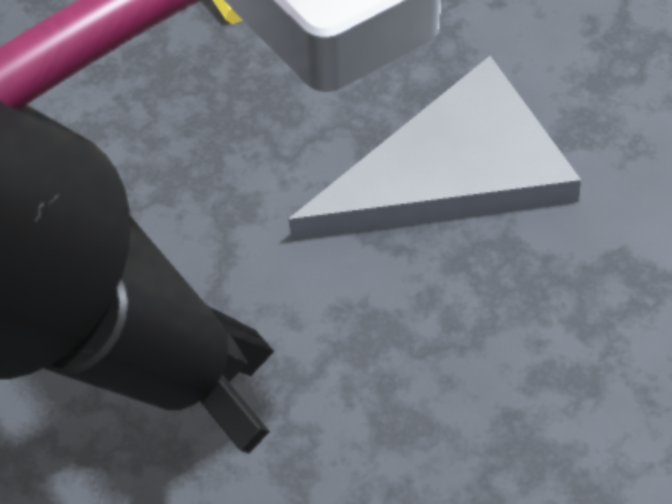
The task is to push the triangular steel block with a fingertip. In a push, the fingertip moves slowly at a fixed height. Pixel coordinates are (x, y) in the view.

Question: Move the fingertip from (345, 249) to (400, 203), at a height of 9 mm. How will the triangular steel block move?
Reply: It slides, and turns clockwise by about 10° (seen from above).
